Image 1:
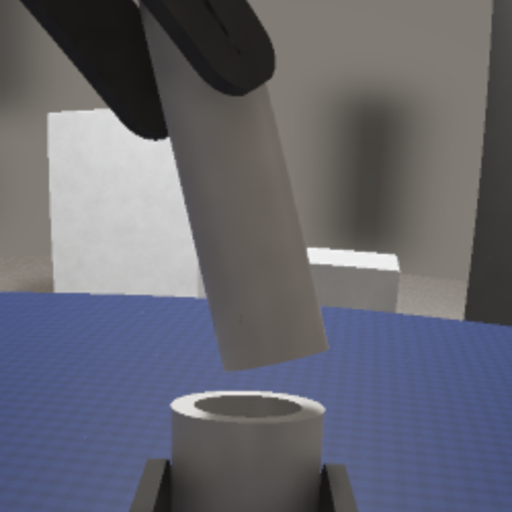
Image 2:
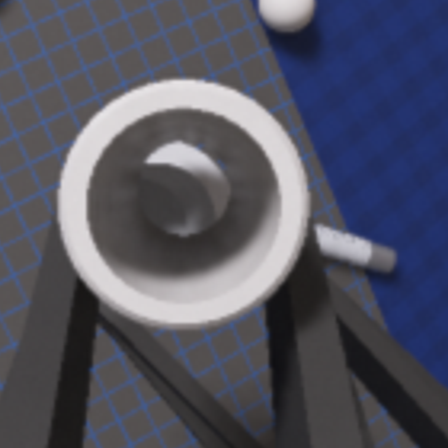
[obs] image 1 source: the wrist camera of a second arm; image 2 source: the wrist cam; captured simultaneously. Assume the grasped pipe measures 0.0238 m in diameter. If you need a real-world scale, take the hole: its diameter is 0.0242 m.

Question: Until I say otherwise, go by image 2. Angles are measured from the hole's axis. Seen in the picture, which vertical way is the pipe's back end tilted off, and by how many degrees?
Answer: Down, 8°
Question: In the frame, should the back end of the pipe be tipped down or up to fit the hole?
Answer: up
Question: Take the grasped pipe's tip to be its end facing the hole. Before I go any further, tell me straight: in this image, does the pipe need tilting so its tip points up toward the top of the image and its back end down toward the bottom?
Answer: No
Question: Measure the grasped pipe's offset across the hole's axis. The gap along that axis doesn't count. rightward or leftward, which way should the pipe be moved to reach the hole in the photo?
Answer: leftward
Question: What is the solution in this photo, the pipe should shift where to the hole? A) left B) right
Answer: A
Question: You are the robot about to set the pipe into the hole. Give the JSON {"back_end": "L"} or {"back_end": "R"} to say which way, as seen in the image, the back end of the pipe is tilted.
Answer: {"back_end": "L"}
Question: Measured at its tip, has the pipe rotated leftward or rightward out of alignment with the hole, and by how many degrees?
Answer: Rightward, 13°
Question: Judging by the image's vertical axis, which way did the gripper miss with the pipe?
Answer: Up
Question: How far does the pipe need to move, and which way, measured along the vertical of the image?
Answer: 5.5 mm toward the bottom
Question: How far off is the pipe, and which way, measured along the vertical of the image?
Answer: 5.5 mm toward the top
